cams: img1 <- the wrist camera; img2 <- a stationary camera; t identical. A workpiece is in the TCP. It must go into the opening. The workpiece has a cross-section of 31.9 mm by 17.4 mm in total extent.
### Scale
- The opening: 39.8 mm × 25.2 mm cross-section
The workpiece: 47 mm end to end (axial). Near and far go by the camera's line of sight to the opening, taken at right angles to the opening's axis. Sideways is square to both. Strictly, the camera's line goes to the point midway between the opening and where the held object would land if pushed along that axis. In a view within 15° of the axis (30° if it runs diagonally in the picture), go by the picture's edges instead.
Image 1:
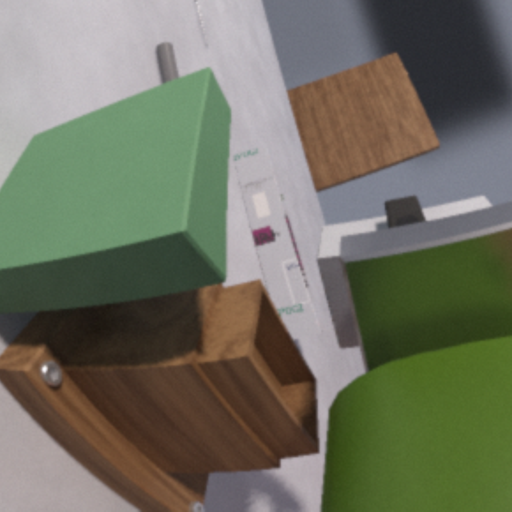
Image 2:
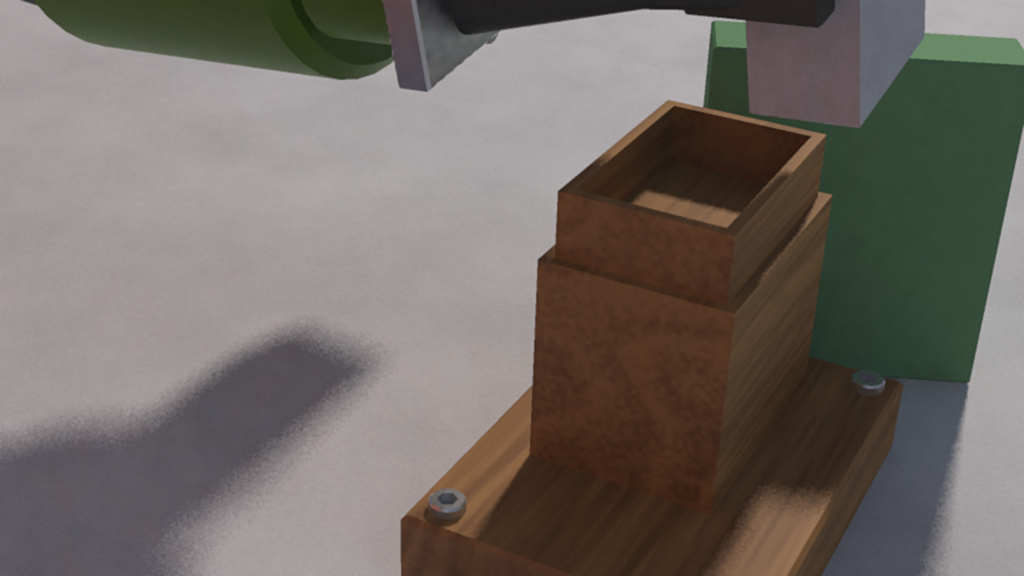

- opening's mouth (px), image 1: (289, 370)
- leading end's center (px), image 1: (330, 288)
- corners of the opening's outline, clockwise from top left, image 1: (262, 288), (314, 379), (317, 444), (252, 355)
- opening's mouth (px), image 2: (698, 161)
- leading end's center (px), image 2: (839, 75)
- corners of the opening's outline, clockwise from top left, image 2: (574, 189), (674, 105), (811, 136), (727, 227)
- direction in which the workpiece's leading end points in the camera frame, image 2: [0.12, 0.83, 0.55]
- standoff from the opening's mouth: 15.4 mm
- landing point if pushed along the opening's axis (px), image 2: (826, 165)
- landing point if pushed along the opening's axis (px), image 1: (278, 302)
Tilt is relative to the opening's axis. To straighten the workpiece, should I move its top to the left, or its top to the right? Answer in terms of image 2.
Top to the right
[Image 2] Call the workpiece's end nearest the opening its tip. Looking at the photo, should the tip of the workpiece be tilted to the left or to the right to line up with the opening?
To the left.
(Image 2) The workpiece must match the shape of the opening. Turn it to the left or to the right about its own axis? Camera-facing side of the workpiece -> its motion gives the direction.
right
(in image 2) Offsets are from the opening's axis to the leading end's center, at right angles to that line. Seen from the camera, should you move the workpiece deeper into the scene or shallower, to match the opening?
Shallower
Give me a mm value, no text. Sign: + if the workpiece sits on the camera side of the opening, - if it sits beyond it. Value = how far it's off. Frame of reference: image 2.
-4.0
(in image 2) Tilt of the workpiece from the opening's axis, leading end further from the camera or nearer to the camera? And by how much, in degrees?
further, 6°
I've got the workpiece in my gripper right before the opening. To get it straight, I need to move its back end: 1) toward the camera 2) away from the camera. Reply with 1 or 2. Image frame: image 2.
2
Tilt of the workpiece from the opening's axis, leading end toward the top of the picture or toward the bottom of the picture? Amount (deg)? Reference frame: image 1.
up, 10°
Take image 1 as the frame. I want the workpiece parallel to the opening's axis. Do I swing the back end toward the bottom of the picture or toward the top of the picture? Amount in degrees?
up, 10°
